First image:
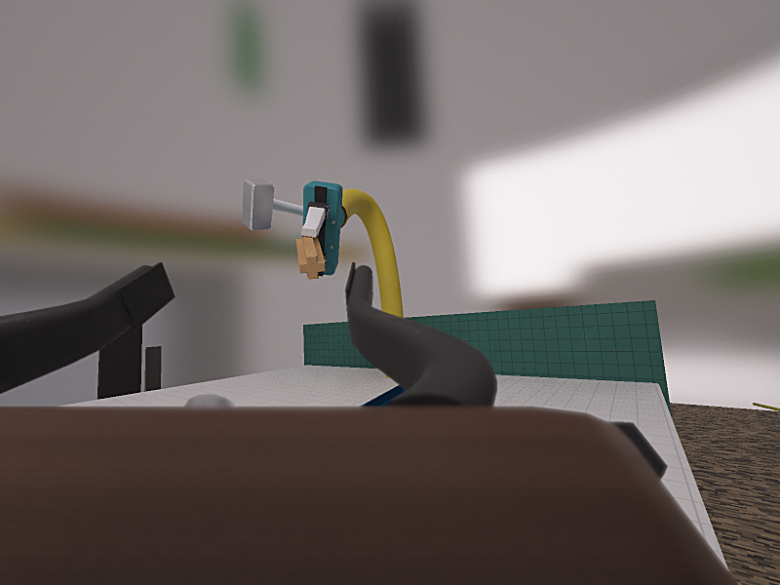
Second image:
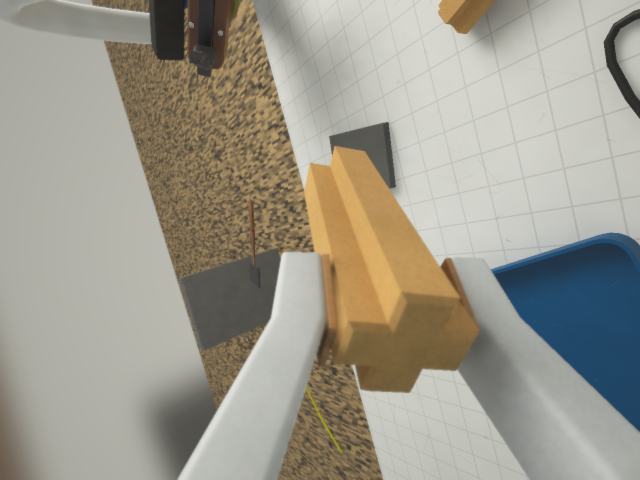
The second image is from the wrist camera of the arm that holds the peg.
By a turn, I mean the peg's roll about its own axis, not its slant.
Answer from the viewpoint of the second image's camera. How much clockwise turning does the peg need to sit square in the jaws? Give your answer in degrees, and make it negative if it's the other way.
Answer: -5.8

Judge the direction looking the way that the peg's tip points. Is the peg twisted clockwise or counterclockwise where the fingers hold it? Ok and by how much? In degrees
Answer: Clockwise, 5.8°

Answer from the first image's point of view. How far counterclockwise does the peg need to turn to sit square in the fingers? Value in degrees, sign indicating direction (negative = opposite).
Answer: -5.8

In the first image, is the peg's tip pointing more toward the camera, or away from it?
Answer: Toward

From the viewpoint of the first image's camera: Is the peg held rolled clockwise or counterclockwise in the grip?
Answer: Counterclockwise
